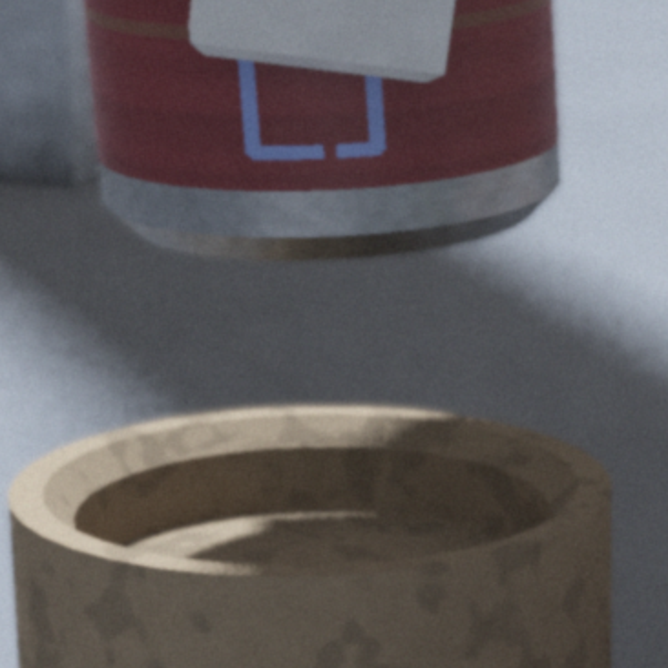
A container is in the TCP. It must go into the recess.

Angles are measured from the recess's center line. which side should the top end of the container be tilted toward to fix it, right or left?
right
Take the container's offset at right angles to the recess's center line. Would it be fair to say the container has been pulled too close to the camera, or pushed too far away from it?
pushed
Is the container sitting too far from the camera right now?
Yes
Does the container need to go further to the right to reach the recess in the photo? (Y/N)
N
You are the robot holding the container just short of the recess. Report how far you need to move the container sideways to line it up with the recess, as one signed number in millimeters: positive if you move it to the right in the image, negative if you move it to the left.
-2 mm
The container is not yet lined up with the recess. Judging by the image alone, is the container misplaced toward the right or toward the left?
Toward the right
